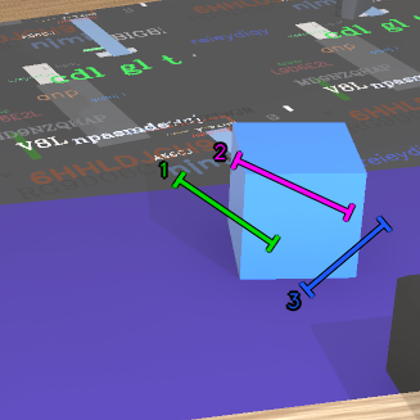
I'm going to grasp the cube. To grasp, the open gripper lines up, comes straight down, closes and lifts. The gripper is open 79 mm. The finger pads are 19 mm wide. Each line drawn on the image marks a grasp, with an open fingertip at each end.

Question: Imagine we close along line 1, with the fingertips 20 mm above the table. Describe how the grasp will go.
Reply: A finger hits the cube on the way in.
